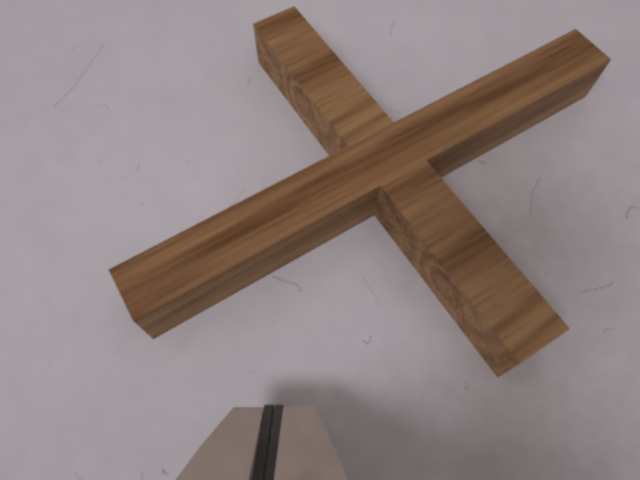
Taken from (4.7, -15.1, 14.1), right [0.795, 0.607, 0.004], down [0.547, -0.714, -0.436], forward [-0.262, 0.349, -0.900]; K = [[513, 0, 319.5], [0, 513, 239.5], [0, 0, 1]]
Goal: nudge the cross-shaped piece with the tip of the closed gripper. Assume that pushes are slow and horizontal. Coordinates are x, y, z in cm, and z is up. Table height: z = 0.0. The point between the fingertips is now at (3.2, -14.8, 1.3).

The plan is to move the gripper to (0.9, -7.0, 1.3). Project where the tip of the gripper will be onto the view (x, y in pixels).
(381, 166)

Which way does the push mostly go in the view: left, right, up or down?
up

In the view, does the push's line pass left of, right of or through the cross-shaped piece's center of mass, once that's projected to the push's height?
Through it

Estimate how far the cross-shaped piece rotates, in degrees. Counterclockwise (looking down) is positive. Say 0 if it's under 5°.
0

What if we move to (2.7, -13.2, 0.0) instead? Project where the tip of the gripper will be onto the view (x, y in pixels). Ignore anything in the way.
(302, 378)
